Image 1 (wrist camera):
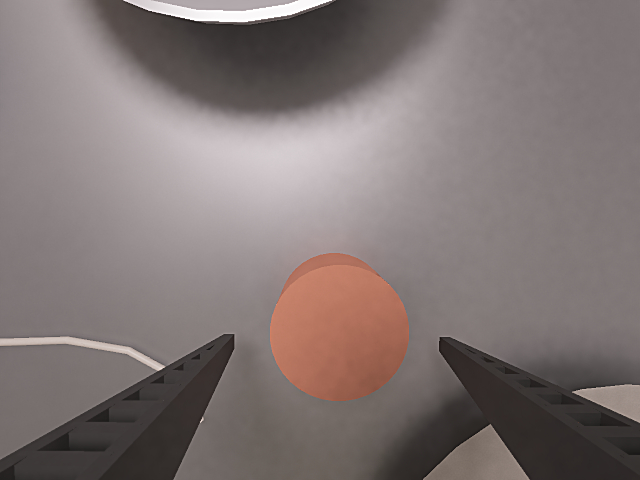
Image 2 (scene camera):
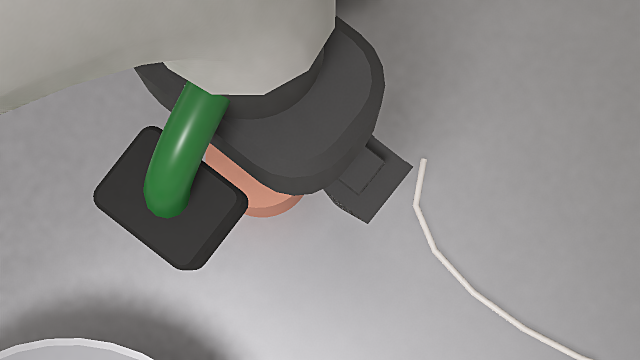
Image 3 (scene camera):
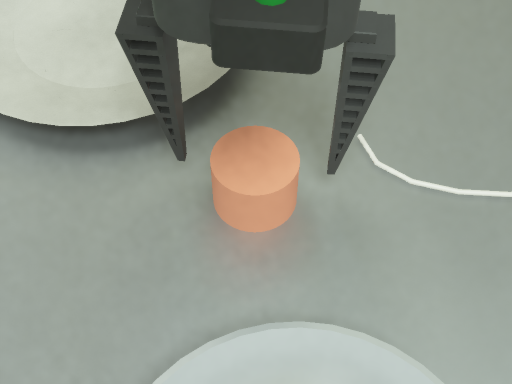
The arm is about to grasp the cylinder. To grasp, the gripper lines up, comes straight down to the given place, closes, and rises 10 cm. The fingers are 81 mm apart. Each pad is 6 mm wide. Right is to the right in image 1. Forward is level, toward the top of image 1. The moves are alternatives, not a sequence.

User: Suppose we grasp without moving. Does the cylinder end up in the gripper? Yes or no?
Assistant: Yes

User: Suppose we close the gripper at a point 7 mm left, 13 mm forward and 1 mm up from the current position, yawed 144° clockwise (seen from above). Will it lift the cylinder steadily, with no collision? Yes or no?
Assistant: Yes

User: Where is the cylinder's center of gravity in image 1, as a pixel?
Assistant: (336, 318)

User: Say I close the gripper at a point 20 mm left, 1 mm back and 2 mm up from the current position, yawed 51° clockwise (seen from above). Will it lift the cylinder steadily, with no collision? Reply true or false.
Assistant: false

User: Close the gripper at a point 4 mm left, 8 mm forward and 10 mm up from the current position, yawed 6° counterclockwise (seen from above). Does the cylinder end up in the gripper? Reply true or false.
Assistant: true

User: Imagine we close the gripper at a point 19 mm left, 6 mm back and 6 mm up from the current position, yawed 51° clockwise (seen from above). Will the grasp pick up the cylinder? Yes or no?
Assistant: No

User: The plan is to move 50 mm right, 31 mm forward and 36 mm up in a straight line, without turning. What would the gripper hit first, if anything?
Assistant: The cylinder

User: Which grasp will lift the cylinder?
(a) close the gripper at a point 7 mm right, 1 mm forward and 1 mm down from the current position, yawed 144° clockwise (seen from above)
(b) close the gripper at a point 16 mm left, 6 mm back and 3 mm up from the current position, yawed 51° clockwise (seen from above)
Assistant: (a)

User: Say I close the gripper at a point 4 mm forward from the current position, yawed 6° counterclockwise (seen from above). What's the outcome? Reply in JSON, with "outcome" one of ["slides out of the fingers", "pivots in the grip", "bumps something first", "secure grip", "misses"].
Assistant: {"outcome": "secure grip"}

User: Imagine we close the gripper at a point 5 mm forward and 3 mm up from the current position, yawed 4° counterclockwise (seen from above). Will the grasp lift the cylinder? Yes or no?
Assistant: Yes
